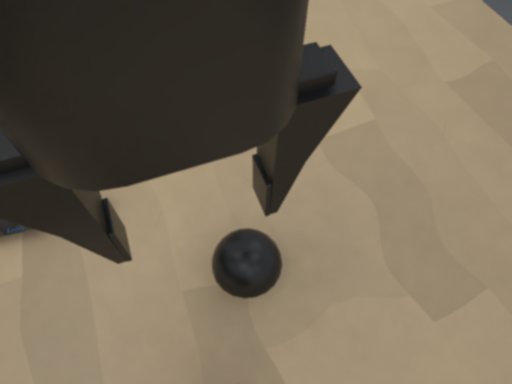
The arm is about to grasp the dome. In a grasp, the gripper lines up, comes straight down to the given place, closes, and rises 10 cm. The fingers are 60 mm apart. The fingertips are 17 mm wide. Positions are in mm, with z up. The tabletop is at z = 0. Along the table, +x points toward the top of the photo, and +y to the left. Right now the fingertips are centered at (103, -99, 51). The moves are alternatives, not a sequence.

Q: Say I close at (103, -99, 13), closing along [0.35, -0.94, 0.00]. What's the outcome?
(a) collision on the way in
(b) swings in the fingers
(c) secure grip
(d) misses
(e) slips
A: a

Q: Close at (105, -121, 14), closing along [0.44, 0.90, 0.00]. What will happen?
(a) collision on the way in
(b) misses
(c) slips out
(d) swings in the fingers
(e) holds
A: c
